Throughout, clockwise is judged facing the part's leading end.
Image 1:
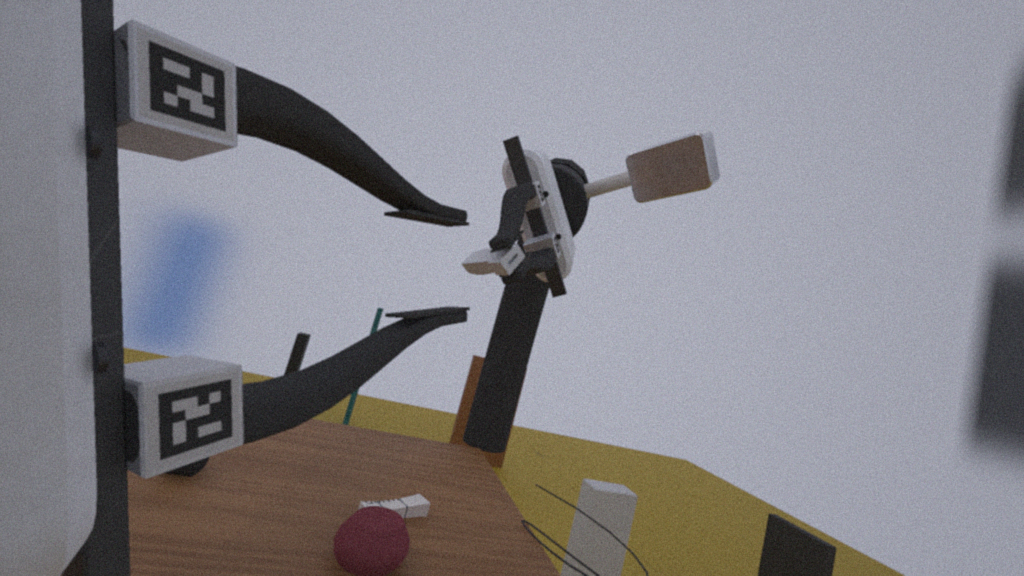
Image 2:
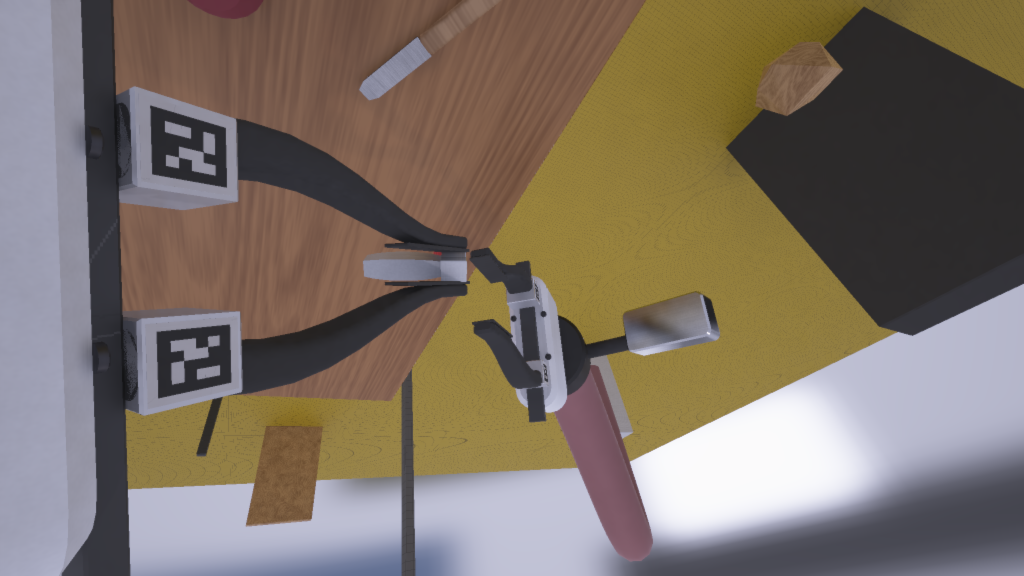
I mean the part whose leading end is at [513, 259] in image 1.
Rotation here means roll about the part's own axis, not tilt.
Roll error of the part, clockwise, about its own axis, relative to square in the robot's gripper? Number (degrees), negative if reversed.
-18
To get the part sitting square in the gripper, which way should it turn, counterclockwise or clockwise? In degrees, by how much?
18 degrees clockwise
